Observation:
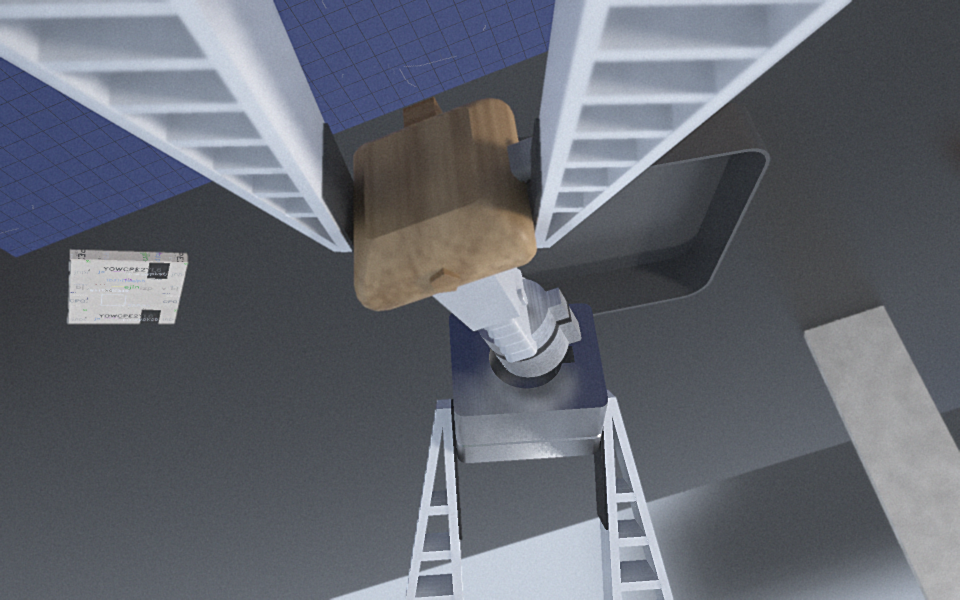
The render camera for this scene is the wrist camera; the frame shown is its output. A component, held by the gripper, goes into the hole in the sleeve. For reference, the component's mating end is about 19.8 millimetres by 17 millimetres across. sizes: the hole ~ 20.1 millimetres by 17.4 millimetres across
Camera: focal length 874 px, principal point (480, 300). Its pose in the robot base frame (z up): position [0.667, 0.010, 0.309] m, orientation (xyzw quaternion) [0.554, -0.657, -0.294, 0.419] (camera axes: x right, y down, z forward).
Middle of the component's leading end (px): (535, 346)
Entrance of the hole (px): (525, 357)
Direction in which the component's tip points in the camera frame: [0.38, 0.54, 0.75]
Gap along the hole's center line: 5.2 mm
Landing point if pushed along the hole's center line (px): (534, 358)
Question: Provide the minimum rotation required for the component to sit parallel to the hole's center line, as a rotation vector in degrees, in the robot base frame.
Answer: [-3, -3, -21]
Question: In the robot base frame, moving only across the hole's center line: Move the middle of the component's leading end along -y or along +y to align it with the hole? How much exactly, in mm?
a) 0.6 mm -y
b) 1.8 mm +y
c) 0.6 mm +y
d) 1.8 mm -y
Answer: b
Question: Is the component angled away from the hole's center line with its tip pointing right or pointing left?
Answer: Right
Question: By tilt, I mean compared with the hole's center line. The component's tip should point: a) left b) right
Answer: a
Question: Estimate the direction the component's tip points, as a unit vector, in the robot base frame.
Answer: [-0.93, -0.31, 0.18]
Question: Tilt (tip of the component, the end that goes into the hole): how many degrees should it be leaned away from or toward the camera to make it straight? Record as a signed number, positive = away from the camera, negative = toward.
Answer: -4°
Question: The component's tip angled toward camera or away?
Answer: away
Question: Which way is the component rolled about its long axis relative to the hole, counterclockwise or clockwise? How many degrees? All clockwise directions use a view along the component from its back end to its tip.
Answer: Counterclockwise, 1°
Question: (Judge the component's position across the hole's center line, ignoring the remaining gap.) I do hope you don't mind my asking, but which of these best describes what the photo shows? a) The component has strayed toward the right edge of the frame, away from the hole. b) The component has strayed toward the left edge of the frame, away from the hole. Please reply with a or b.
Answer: a
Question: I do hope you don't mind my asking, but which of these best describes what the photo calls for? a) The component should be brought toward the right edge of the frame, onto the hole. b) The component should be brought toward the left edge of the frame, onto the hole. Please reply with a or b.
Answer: b
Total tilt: 22°
